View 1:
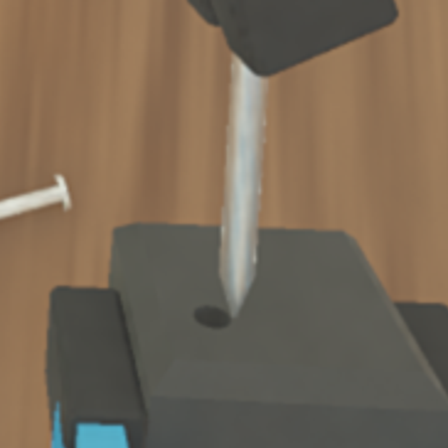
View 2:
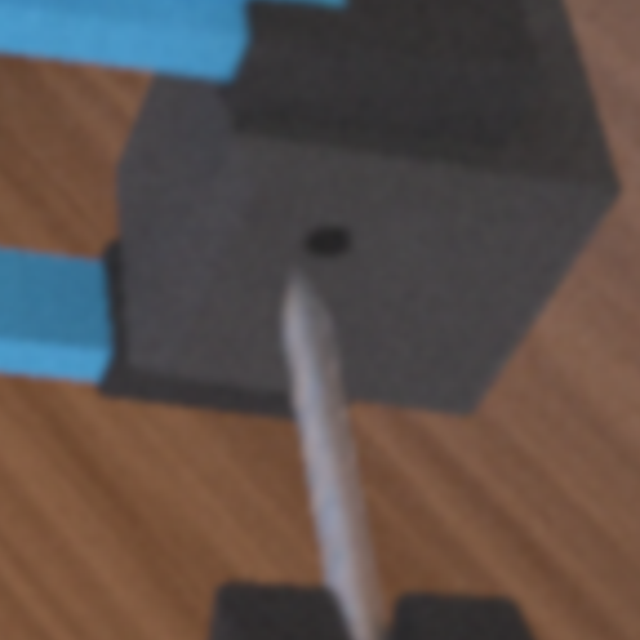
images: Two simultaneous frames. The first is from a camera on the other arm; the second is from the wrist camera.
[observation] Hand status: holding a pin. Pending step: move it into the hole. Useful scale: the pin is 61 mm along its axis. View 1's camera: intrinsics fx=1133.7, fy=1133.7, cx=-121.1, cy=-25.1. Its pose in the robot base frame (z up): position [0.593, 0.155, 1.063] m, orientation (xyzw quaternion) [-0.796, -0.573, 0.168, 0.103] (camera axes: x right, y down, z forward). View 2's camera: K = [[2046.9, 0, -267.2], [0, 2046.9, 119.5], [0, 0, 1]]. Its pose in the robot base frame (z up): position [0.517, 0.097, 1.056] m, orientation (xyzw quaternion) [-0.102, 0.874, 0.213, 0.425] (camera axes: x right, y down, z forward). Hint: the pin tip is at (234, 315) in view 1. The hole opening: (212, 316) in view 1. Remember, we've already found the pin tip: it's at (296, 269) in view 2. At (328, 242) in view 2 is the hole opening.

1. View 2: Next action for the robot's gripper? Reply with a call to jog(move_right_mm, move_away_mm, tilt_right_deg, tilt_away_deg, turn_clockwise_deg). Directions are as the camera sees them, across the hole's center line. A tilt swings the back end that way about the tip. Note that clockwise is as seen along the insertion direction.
jog(2.5, -0.5, -1, 3, 0)
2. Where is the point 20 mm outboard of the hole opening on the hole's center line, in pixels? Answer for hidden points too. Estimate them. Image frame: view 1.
(234, 132)
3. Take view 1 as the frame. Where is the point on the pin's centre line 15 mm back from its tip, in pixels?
(243, 176)
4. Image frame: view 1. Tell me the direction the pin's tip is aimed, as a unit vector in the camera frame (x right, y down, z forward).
[0.05, 0.94, 0.33]
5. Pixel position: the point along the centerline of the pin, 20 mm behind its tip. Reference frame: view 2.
(337, 497)
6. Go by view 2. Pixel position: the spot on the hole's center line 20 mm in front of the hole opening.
(367, 476)
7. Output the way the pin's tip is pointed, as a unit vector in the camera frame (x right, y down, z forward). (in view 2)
[0.07, -0.68, 0.73]
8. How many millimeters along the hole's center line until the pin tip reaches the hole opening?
1.7 mm
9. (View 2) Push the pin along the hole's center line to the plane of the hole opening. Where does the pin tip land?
(294, 251)
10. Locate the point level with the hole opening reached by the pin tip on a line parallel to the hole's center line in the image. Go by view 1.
(232, 330)
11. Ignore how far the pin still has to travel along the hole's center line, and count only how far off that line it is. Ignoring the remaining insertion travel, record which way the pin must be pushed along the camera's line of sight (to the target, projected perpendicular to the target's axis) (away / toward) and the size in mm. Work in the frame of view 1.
Away, 1.6 mm
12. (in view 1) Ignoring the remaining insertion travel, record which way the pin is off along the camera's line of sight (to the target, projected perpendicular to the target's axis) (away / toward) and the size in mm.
Toward, 1.6 mm
